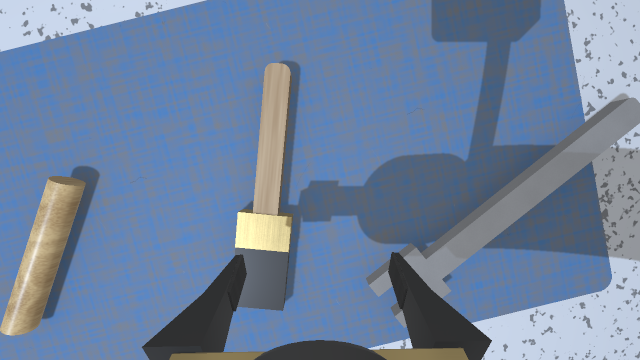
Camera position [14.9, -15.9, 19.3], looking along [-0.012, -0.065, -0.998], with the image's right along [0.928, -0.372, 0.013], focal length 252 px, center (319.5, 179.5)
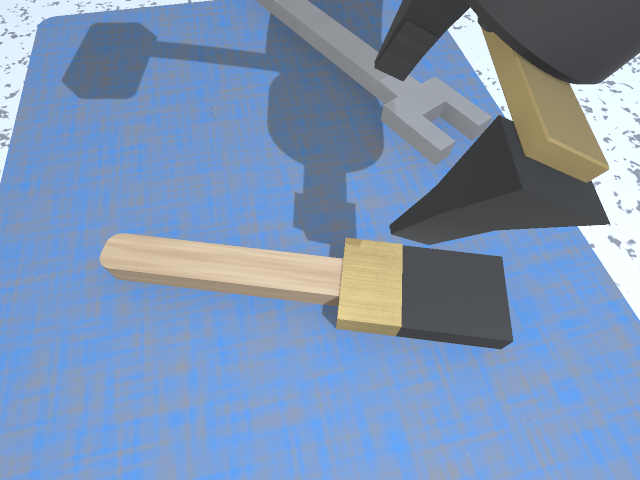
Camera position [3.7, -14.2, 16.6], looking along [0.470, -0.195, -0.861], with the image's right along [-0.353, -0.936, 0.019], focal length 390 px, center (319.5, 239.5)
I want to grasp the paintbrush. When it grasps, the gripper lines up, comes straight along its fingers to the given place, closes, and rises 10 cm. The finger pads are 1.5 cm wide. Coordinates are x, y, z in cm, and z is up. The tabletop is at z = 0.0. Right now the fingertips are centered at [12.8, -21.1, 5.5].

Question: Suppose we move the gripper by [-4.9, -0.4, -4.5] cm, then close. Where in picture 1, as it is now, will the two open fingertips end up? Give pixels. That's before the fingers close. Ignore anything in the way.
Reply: [203, 269] and [312, 268]

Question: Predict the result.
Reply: It's held firmly, and lifts cleanly.

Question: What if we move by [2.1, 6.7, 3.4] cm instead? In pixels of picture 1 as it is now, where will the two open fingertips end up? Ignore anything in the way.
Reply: [204, 127] and [403, 126]

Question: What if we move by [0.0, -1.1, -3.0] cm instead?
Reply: [263, 261] and [382, 260]

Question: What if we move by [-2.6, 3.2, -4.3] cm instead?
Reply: [211, 213] and [324, 212]

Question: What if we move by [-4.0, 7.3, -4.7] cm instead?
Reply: [173, 167] and [284, 166]
